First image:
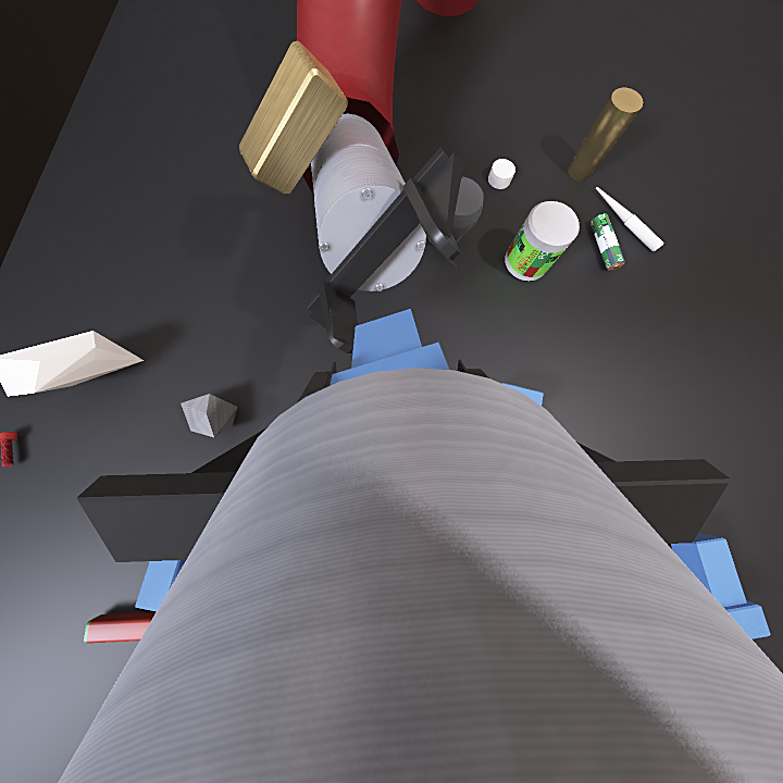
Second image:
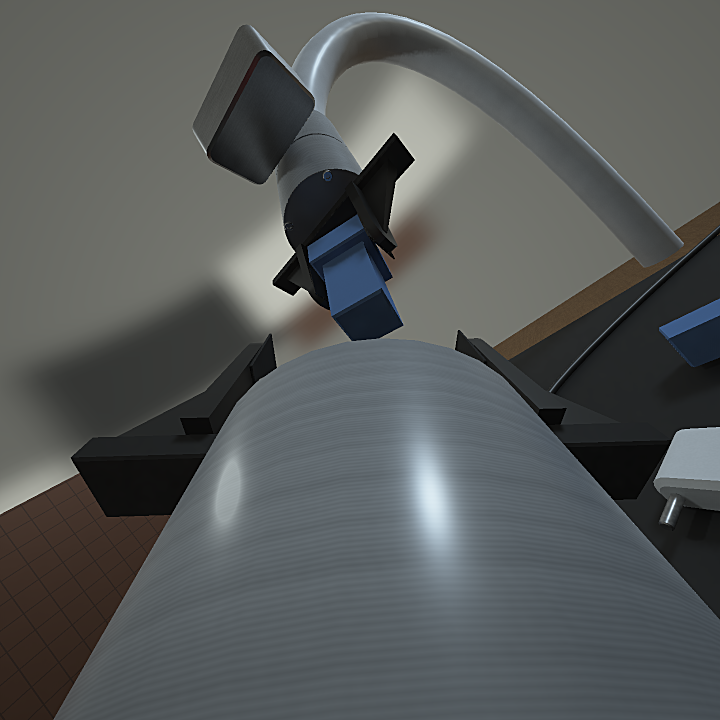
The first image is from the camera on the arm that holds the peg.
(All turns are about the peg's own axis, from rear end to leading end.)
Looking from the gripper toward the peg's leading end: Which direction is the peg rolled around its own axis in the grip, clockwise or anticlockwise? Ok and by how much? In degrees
17° anticlockwise

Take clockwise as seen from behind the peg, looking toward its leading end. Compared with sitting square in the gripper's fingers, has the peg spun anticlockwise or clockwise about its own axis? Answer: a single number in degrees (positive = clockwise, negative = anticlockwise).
-17

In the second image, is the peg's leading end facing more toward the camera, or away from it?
Toward

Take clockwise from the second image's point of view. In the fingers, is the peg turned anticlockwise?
No

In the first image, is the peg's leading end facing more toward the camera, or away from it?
Away

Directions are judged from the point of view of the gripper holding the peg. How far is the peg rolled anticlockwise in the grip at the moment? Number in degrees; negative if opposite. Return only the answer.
17
